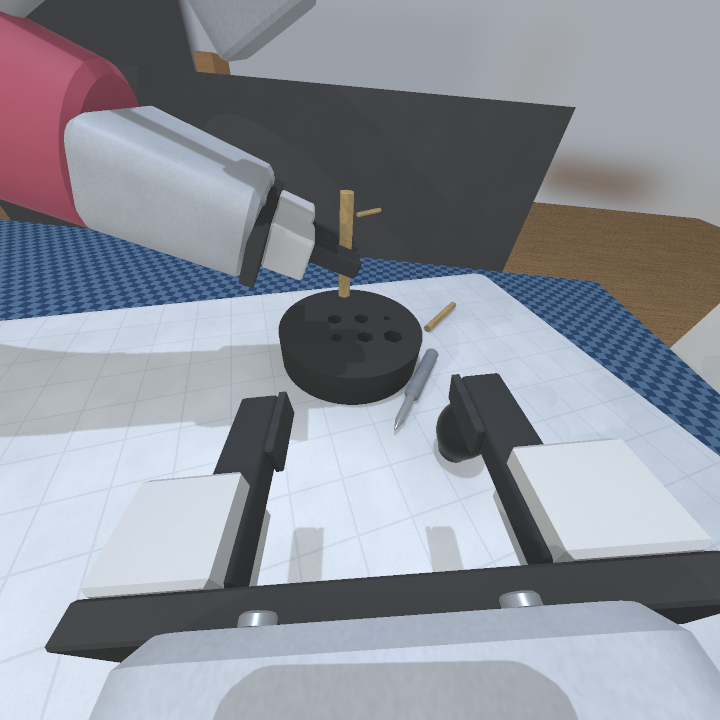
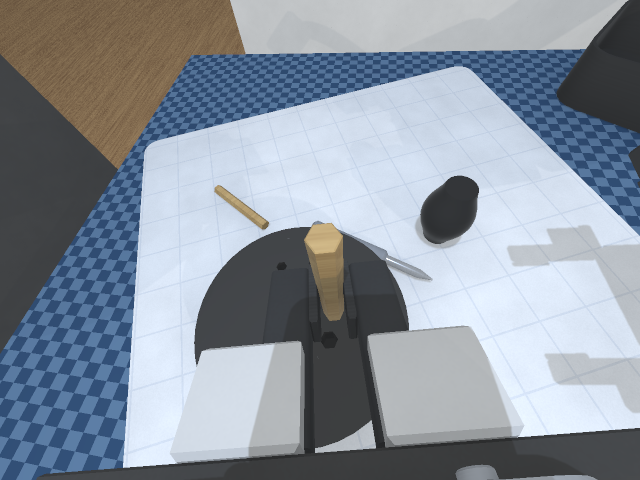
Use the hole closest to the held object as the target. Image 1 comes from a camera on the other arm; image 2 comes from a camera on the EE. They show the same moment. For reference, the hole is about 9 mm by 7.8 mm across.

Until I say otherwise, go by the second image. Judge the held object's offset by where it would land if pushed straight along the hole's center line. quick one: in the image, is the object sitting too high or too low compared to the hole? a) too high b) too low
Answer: a
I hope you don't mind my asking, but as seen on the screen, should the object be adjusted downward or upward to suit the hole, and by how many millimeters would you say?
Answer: Downward, 4.2 mm
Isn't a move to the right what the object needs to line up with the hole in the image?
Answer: No
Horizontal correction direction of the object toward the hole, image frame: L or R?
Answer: L
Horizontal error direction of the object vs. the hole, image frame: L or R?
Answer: R
